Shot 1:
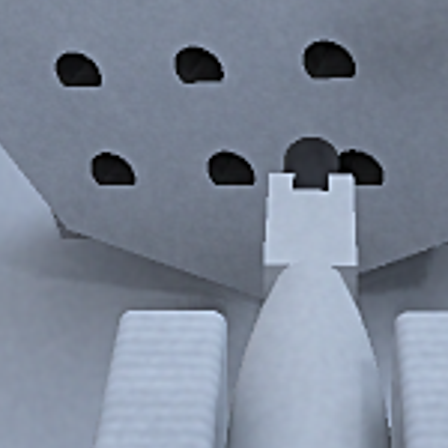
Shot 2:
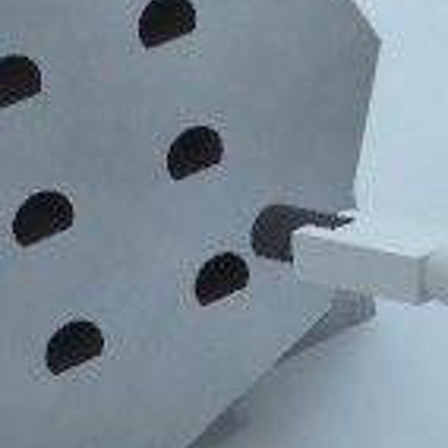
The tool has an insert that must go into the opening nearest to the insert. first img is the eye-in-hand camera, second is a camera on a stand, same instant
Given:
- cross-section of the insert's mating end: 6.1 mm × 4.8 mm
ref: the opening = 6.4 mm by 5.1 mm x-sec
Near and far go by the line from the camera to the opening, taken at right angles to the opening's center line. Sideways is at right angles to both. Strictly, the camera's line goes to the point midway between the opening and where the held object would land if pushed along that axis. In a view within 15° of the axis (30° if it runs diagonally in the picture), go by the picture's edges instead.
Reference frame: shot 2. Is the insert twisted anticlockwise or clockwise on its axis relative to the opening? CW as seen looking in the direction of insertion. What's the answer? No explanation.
clockwise
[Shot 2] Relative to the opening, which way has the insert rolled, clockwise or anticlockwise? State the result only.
clockwise
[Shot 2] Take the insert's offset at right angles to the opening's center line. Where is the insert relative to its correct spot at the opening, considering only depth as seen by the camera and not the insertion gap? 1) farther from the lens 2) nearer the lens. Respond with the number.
1
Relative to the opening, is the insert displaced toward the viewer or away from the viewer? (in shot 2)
Away from the viewer
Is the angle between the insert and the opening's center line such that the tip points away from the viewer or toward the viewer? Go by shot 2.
toward
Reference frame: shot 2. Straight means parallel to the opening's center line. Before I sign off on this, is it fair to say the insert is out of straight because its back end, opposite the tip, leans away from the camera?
Yes
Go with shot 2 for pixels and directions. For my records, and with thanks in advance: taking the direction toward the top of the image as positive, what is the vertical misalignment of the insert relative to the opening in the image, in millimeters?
-2 mm
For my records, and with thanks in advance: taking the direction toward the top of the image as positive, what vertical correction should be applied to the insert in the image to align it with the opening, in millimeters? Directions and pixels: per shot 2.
+2 mm
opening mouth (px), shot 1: [329, 64]
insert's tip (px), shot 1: [311, 160]
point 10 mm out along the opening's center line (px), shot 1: [301, 114]
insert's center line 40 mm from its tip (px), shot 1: [308, 432]
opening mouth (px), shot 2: [195, 155]
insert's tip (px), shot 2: [270, 232]
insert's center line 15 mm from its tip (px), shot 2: [390, 258]
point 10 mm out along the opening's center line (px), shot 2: [247, 188]
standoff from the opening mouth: 12 mm
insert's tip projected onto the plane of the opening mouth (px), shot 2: [208, 193]
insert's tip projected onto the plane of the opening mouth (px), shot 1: [342, 98]
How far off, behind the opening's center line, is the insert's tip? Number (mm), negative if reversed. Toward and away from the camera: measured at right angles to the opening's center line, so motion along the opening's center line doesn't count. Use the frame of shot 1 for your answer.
3
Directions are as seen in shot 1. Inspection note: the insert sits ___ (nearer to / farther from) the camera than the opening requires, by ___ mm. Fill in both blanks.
Farther from, 3 mm
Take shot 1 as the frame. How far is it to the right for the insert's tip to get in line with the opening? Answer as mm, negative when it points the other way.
-3
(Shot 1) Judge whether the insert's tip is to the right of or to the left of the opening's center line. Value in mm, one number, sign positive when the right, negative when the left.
3
